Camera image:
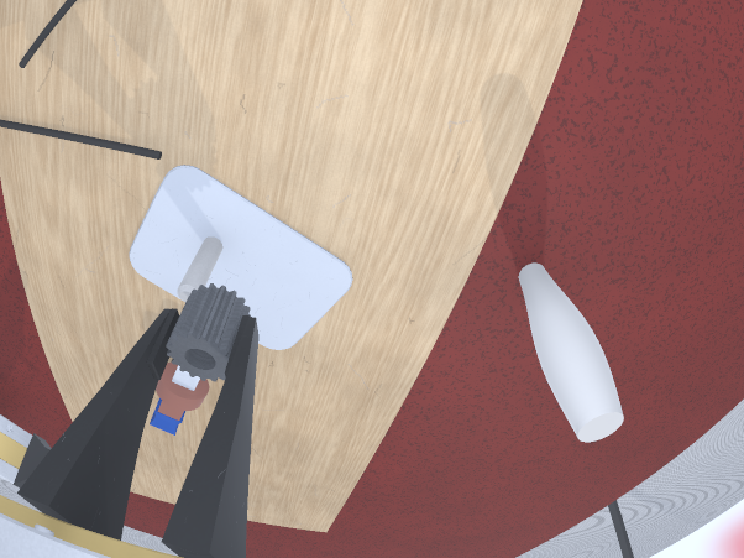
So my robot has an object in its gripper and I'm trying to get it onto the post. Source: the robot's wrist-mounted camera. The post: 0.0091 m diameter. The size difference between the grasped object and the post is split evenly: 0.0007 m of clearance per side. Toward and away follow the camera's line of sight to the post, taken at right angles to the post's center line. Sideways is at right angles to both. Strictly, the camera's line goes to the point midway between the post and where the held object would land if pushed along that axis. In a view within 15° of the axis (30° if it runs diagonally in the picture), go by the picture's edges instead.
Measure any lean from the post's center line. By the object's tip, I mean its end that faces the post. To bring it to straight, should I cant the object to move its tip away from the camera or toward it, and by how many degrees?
Tip away from the camera, 4°
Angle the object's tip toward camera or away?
away
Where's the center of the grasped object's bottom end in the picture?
(219, 308)
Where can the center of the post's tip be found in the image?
(186, 297)
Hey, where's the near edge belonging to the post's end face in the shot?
(188, 292)
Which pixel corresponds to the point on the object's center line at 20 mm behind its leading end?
(203, 351)
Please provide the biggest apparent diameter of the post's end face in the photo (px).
15 px
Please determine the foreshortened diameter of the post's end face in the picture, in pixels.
10 px
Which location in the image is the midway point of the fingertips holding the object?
(211, 320)
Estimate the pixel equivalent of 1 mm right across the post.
2.7
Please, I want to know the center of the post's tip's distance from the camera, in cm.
16.3 cm
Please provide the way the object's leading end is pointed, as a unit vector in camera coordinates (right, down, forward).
[0.05, -0.63, 0.78]
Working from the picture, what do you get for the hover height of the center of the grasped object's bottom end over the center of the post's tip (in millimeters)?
4.8 mm
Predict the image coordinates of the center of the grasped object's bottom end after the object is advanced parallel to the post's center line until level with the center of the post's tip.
(222, 300)
